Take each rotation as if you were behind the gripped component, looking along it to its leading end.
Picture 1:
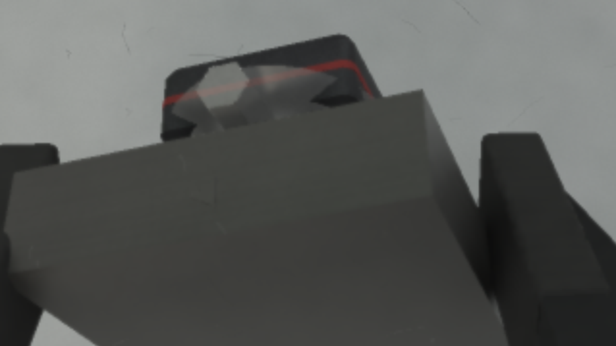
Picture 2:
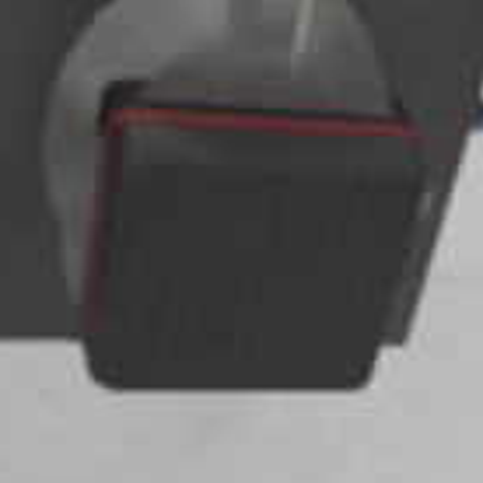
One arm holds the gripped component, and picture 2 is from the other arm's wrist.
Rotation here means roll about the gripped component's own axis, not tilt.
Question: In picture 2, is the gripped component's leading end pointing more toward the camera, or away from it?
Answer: toward
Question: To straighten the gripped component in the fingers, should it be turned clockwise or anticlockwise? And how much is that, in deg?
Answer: 18 degrees clockwise
